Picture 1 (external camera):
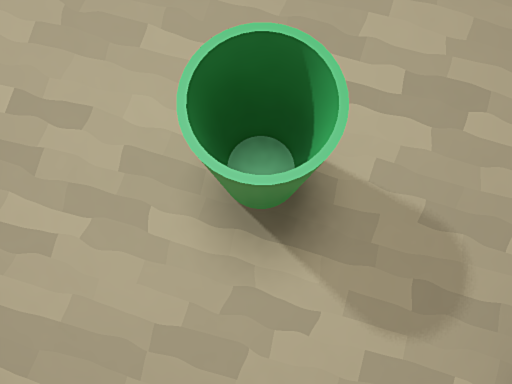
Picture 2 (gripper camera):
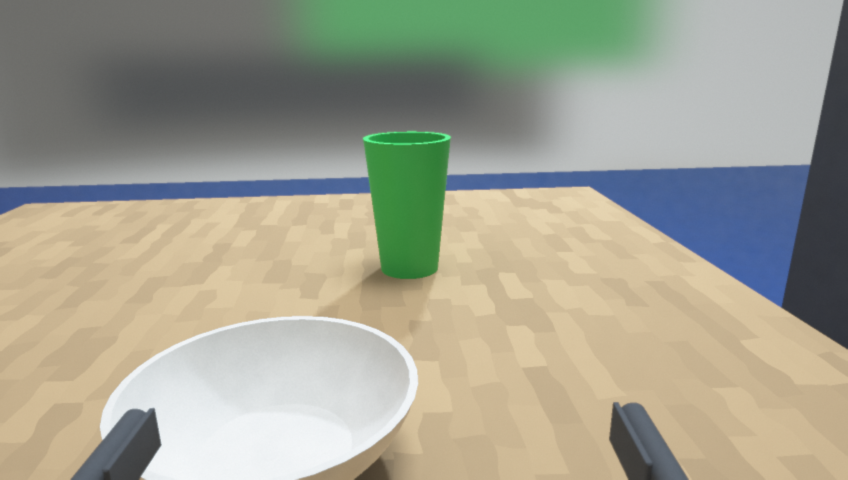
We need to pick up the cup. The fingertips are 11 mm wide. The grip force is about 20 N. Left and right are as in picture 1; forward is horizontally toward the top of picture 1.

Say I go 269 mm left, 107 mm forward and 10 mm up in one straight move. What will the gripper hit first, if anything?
Nothing
